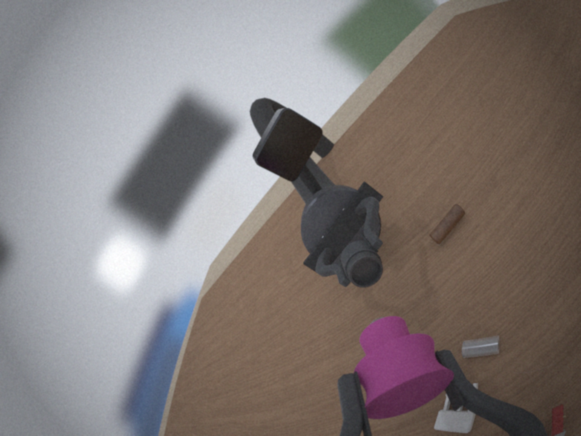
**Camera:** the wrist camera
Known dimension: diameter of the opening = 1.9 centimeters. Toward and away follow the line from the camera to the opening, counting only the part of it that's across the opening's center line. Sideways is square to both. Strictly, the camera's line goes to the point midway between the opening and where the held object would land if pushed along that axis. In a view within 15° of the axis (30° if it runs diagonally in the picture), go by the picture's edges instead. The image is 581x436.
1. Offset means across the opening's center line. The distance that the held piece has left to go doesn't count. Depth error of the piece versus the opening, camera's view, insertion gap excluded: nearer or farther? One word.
farther

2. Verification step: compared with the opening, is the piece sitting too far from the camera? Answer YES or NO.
YES

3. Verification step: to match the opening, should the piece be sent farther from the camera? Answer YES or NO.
NO

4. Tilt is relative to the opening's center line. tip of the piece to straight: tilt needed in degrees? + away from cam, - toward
+6°

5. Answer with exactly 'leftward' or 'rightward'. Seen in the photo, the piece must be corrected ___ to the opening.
rightward

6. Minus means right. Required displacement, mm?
-5.7 mm

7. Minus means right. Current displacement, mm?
5.7 mm
